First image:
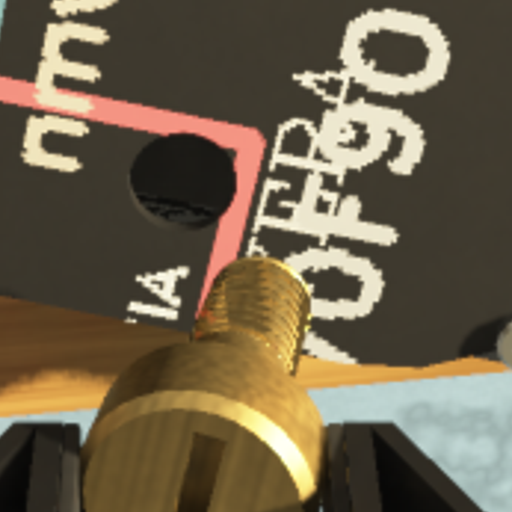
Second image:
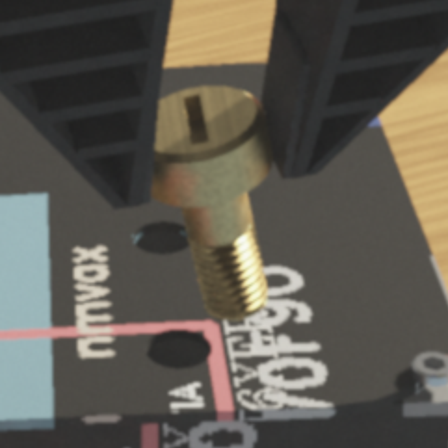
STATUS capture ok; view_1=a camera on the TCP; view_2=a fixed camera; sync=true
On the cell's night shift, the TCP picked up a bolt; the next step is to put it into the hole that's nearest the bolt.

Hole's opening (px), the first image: [183, 182]
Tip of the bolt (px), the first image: [260, 300]
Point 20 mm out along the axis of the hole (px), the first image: [181, 300]
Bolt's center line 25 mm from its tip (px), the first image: [198, 486]
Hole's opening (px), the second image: [178, 348]
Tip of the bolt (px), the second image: [236, 301]
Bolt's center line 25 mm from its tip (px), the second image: [199, 135]
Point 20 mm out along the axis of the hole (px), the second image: [176, 217]
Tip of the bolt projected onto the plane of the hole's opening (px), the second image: [236, 364]
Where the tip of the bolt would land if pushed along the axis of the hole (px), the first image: [256, 243]
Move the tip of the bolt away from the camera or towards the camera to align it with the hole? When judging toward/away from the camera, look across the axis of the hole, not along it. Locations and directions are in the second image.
Away
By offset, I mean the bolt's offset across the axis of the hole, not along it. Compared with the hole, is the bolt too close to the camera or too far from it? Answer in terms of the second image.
Too close
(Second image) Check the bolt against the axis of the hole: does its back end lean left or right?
Left
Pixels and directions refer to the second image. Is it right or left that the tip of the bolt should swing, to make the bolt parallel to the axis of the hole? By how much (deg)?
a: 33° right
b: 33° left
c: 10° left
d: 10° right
c
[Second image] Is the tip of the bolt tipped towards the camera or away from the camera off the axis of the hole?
Away
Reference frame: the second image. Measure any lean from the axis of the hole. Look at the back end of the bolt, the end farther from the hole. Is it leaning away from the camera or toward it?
Toward it
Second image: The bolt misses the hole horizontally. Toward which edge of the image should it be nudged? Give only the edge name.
left
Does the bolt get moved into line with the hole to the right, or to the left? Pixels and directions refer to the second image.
left
